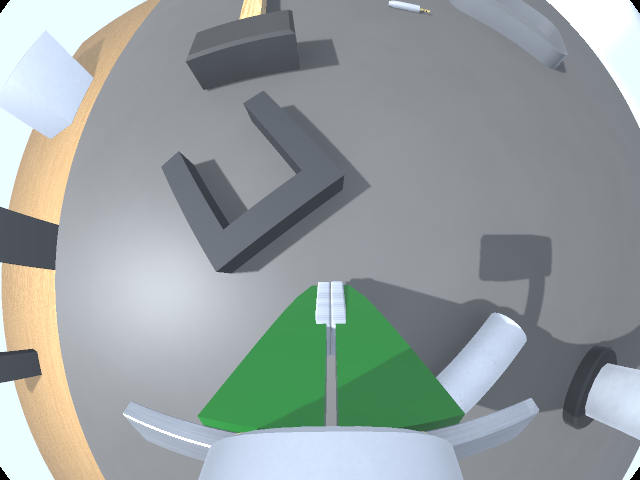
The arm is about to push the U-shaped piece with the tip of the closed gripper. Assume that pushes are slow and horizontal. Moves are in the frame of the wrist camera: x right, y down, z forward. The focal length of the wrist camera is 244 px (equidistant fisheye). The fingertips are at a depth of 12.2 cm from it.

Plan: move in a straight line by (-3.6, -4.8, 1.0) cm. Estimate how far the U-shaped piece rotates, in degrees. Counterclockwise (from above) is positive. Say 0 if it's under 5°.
0

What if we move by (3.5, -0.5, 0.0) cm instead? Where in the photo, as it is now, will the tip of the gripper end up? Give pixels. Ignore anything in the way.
(396, 284)

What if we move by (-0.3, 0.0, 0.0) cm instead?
(324, 295)
